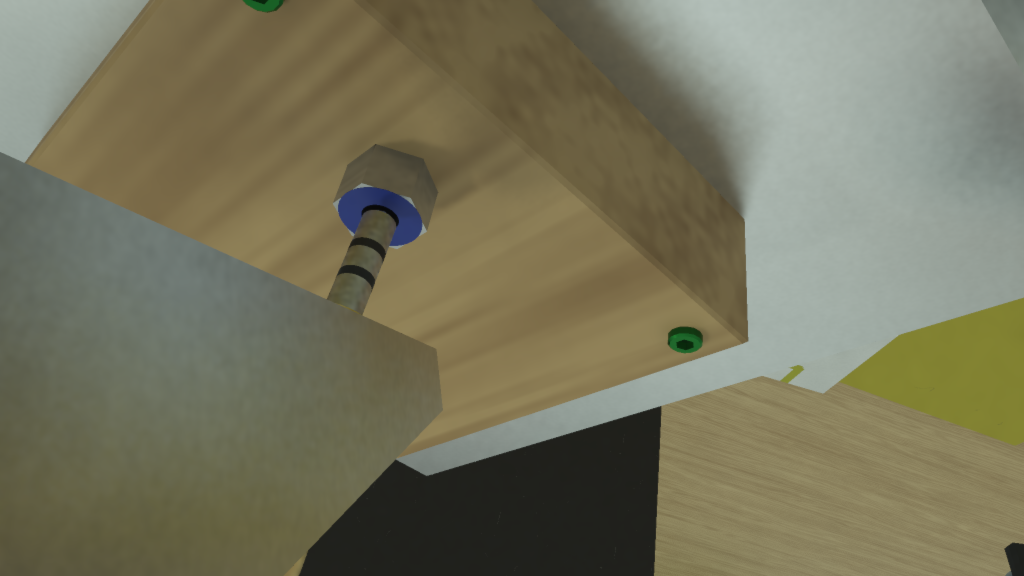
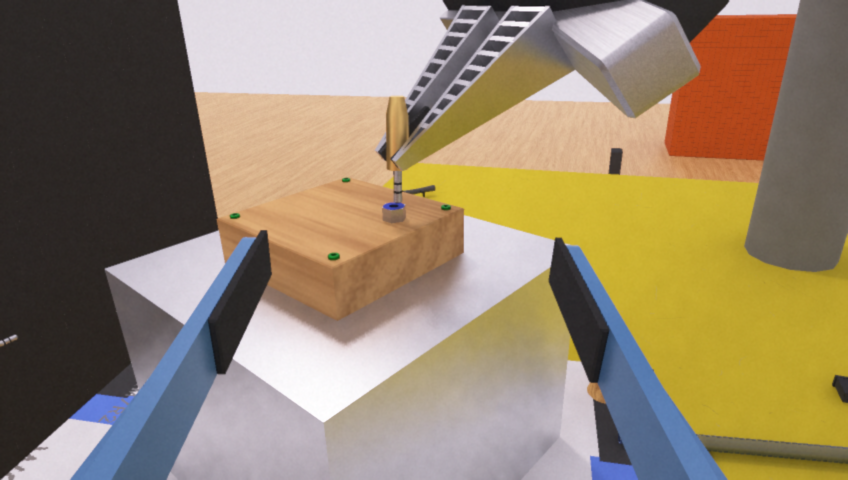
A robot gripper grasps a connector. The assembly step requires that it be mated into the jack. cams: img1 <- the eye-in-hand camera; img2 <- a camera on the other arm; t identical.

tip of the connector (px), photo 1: (380, 218)
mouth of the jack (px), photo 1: (380, 217)
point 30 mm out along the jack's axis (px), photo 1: (288, 493)
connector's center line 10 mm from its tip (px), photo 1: (349, 296)
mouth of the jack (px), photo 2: (393, 206)
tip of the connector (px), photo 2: (397, 202)
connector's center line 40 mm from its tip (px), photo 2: (396, 100)
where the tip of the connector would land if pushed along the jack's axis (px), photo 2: (398, 206)
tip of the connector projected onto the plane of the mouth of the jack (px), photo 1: (384, 206)

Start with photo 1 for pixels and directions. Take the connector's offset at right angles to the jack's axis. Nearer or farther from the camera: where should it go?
farther

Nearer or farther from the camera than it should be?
nearer

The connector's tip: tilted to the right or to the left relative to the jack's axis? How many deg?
right, 3°

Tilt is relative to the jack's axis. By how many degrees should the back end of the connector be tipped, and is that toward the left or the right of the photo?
3°, toward the right.

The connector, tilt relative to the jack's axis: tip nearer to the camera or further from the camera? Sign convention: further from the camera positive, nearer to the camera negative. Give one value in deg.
1

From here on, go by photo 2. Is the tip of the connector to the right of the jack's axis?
yes

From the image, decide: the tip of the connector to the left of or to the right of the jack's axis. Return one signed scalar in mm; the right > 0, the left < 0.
1.7
